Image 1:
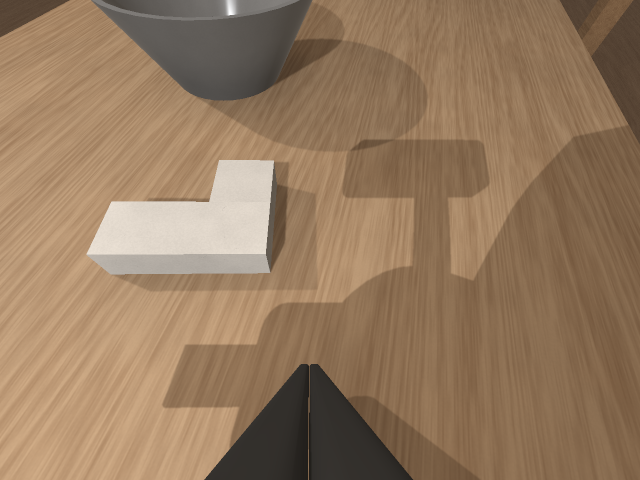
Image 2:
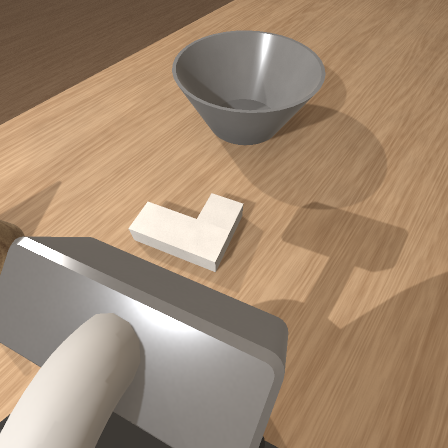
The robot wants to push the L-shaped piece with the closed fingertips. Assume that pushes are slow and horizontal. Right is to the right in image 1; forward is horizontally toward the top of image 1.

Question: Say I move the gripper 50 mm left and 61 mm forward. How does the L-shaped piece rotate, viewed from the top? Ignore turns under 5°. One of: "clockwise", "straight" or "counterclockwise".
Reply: straight
